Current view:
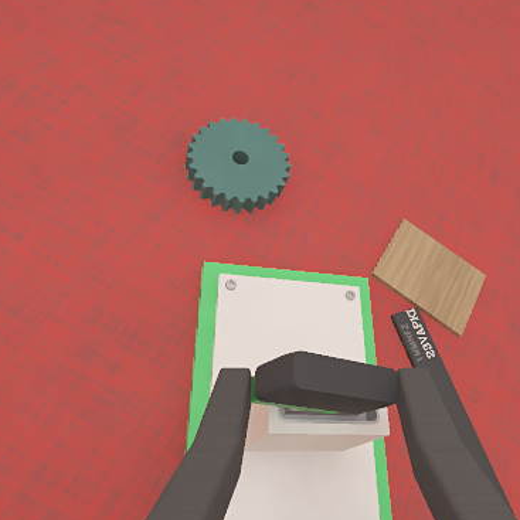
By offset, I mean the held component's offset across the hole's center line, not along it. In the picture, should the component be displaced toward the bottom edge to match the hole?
Yes
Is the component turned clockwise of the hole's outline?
Yes.
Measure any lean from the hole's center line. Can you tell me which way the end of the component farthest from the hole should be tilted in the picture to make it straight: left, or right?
Left
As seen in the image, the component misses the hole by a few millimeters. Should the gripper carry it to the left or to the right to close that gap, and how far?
To the right, 15 mm
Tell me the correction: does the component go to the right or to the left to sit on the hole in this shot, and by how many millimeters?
To the right, 15 millimeters
